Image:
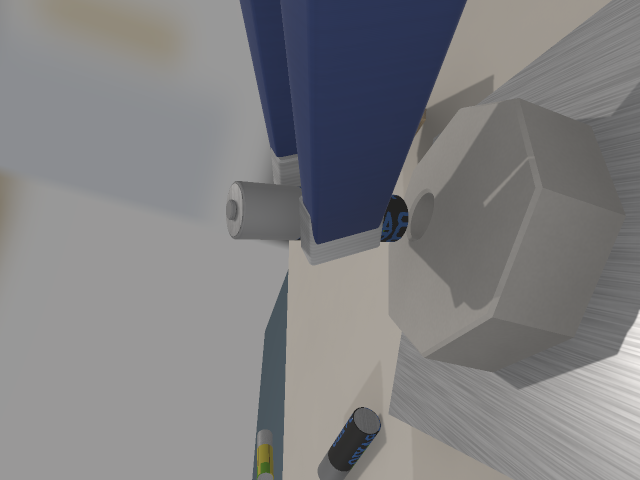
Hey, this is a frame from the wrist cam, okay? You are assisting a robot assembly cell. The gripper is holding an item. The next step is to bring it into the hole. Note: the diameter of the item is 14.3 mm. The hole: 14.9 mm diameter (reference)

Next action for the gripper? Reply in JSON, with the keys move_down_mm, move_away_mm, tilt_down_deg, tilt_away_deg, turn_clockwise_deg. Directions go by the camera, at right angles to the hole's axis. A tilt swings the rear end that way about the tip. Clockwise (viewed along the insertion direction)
{"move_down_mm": -3.0, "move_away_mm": -1.7, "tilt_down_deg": -10, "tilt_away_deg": 19, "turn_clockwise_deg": 0}
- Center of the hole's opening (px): [419, 215]
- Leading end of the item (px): [393, 218]
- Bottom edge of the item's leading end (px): [389, 241]
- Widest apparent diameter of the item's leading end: 47 px
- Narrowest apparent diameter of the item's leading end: 30 px
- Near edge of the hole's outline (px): [429, 218]
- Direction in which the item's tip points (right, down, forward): [0.86, 0.00, 0.50]
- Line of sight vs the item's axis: 51 degrees
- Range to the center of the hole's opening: 13.4 cm
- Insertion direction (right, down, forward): [0.94, 0.25, 0.23]
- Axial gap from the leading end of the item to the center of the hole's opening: 6.9 mm
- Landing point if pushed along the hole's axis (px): [414, 224]
